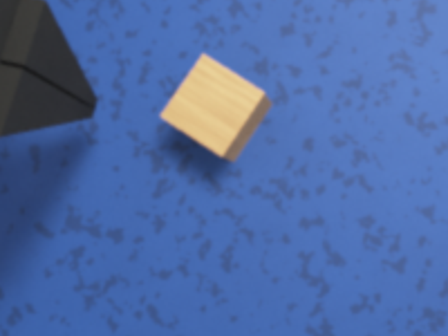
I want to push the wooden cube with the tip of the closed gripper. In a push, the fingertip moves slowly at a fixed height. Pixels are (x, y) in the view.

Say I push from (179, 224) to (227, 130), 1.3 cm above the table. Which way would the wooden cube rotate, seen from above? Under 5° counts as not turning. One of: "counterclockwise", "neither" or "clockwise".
counterclockwise
